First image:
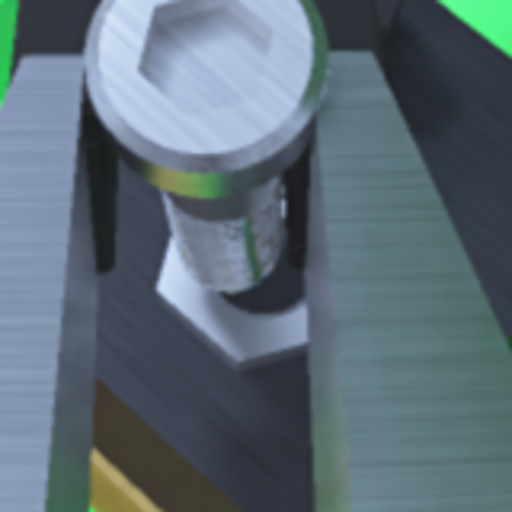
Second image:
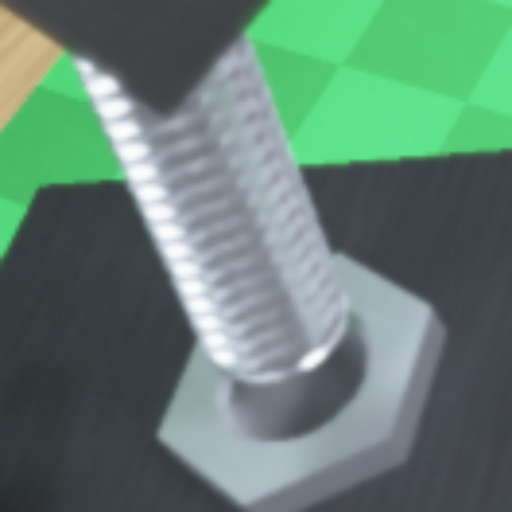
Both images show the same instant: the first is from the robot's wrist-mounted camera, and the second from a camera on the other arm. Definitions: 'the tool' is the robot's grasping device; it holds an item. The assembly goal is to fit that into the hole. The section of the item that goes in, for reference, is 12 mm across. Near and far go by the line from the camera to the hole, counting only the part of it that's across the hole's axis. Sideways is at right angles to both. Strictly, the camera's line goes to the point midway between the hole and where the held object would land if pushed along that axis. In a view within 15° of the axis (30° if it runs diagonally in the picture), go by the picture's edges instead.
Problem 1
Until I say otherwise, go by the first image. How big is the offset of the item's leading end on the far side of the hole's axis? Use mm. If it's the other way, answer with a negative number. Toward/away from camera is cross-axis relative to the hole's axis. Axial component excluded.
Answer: -1.3

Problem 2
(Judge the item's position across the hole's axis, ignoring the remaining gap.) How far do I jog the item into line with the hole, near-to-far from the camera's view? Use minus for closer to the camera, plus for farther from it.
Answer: +1.3 mm

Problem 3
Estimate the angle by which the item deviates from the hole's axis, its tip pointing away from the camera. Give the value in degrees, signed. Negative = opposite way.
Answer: 10

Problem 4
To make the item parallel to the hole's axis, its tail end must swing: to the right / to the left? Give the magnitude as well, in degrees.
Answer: right, 1°

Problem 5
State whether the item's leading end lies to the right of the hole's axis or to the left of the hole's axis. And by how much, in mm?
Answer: left, 4.1 mm
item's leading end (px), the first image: x=228, y=241
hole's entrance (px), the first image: x=263, y=260
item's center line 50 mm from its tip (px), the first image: x=212, y=107
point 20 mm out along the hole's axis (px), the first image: x=267, y=190
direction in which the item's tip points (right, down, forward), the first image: [0.08, 0.42, 0.90]
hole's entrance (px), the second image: x=293, y=372
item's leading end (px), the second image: x=278, y=330
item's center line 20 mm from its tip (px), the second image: x=199, y=140
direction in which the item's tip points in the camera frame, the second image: [0.21, 0.71, 0.67]
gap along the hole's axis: 8.6 mm
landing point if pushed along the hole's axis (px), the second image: x=323, y=393
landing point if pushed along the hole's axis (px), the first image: x=228, y=269
